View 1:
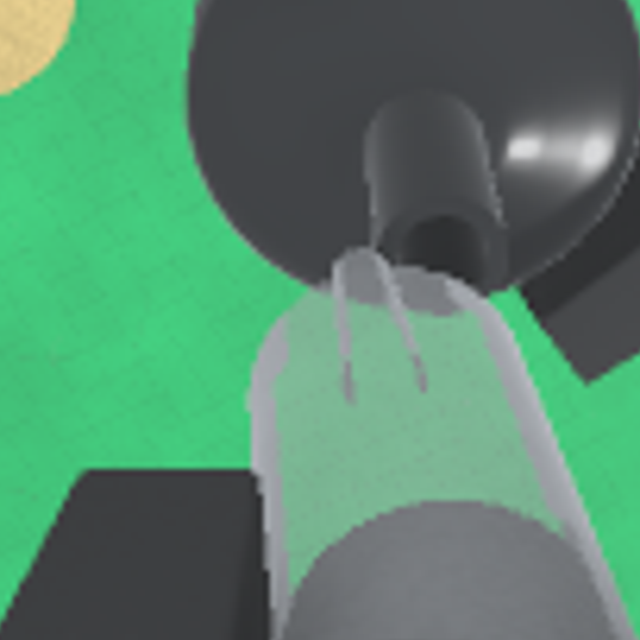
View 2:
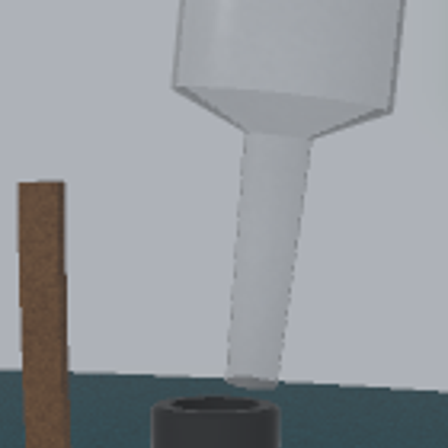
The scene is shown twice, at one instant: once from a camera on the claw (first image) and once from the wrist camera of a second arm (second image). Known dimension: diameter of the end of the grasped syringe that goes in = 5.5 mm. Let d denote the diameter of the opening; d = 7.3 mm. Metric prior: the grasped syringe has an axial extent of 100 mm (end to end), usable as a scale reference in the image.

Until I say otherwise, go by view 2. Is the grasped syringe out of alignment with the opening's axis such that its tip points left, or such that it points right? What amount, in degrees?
5° left
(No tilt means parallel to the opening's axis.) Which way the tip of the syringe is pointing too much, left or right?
It points too much to the left.
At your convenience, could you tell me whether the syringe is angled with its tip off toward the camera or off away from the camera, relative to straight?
Away
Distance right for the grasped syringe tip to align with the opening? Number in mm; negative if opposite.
-2.9
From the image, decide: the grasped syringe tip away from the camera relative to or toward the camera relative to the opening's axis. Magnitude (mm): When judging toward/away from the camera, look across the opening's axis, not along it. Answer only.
5.6 mm away
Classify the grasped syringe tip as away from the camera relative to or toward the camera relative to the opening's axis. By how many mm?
5.6 mm away
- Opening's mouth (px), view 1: (443, 259)
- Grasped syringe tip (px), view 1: (361, 275)
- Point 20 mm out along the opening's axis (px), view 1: (464, 394)
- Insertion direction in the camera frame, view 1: [-0.04, -0.42, 0.91]
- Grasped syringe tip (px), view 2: (251, 382)
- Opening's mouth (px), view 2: (215, 403)
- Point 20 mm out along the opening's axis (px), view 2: (216, 150)
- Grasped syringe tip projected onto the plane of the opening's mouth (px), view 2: (251, 394)
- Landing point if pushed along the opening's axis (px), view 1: (360, 269)
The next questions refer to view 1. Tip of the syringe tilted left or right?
Left
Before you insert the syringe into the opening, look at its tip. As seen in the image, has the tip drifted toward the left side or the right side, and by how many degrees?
The left side, 3 degrees
